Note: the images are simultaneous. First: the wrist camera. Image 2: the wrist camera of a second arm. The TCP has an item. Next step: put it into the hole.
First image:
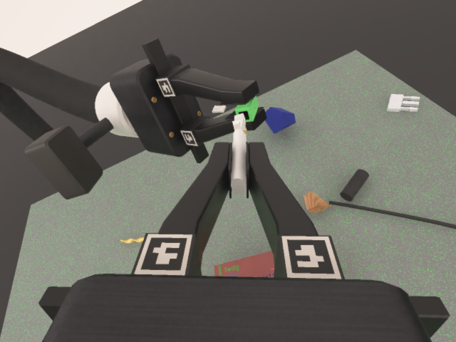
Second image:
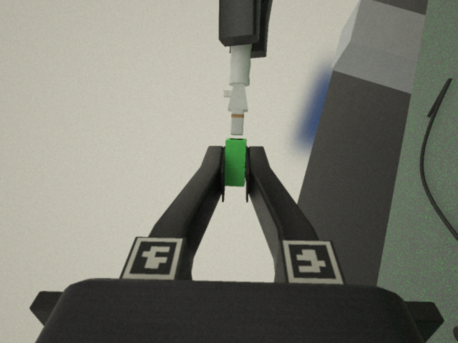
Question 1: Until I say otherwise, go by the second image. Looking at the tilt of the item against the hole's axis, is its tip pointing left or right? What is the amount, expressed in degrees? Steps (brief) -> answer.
Tip at (236, 134)
30 mm back along its center line: (239, 75)
If it were straight, that would be at (238, 72)
The difference has a component of 1.1 px right
At about 2.02 px/mm, that's 1.1 / 2.02 = 0.5 mm
Its rear end leans asin(0.5 / 30) = 1° that way, so its tip points left
Final answer: 1° left
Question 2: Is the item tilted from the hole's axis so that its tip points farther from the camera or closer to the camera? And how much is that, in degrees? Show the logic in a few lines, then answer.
If it were straight, the item would be seen about 85° from end-on
It's seen about 97° from end-on
Its rear end leans 97 - 85 = 12° farther from the camera, so its tip points closer to the camera
Final answer: 12° closer
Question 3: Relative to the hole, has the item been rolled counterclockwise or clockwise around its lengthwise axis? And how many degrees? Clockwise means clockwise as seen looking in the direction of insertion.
2° counterclockwise
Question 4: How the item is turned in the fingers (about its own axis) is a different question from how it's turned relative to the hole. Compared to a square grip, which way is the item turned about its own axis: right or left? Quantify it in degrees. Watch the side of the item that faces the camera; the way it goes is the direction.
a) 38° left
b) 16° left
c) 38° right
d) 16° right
d
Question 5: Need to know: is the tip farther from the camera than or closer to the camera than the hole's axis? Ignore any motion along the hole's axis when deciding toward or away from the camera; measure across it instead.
Closer
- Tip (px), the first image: (240, 118)
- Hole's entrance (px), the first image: (243, 115)
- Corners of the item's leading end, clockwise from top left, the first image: (234, 115), (243, 112), (245, 121), (237, 123)
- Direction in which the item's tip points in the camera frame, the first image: [0.05, -0.60, 0.80]
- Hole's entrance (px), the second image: (236, 139)
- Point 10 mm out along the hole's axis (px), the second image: (237, 119)
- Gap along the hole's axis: 2.5 mm
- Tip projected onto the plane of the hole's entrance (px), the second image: (236, 139)
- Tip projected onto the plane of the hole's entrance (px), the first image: (240, 116)
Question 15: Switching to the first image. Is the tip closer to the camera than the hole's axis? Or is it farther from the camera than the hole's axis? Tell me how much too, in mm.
1.5 mm farther
